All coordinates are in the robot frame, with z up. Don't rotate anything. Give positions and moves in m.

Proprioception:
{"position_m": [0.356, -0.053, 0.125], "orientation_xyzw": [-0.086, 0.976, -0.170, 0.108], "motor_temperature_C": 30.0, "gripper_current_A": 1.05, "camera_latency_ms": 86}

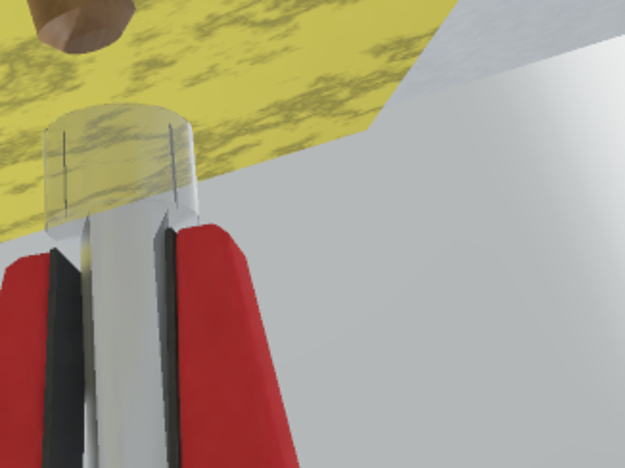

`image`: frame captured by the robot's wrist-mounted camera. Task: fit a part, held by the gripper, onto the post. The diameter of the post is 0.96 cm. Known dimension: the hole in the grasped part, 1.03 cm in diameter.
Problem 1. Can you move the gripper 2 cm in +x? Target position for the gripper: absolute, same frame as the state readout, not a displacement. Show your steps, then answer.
Now at [0.356, -0.053, 0.125]
Move by [0.020, 0.000, 0.000]
x: 0.356 + 0.020 = 0.376
y: -0.053 + 0.000 = -0.053
z: 0.125 + 0.000 = 0.125
Final answer: [0.376, -0.053, 0.125]
